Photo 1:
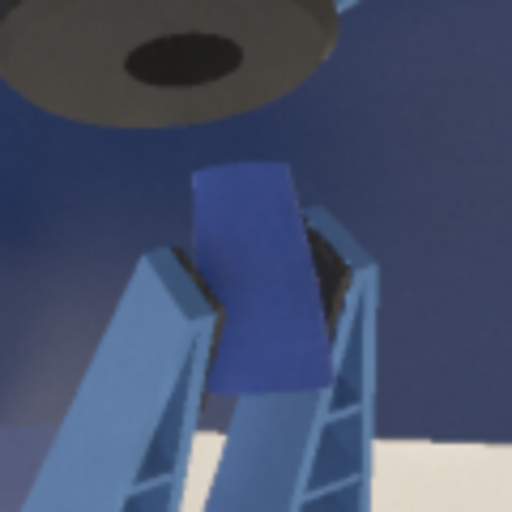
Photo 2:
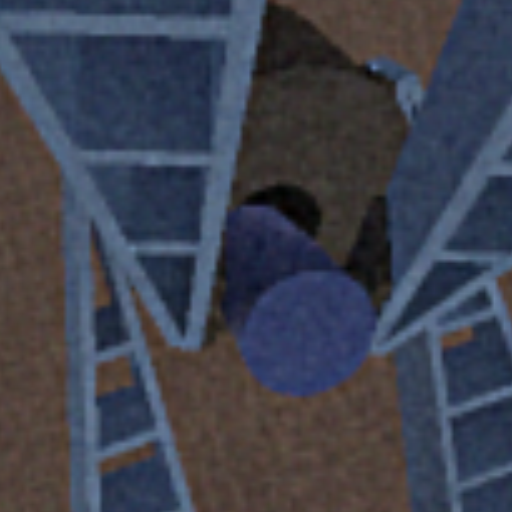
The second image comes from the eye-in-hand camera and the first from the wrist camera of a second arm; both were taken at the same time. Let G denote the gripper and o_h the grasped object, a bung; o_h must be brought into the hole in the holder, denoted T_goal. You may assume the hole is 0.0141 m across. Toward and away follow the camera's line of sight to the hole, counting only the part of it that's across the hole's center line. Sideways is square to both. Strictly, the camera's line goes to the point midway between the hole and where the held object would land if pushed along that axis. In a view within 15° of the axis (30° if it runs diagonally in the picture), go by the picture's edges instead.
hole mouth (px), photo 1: [183, 61]
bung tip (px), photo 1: [239, 169]
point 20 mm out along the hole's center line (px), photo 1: [201, 226]
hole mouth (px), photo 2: [272, 230]
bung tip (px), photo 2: [248, 248]
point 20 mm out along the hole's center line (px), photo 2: [333, 314]
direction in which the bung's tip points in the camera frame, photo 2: [-0.18, -0.45, 0.87]
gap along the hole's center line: 11.1 mm
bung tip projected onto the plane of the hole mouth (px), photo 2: [218, 204]
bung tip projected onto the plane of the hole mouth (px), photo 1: [228, 86]
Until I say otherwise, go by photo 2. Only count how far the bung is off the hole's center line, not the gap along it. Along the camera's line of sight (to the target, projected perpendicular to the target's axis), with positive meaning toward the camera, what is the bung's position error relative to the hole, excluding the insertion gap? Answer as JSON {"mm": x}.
{"mm": 8.7}
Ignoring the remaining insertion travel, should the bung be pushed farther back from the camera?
Yes.
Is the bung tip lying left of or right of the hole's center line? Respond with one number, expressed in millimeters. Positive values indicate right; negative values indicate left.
-3.8
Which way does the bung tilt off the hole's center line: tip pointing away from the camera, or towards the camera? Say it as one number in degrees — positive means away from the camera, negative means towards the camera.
+13
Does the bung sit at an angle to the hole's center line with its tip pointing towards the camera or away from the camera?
away
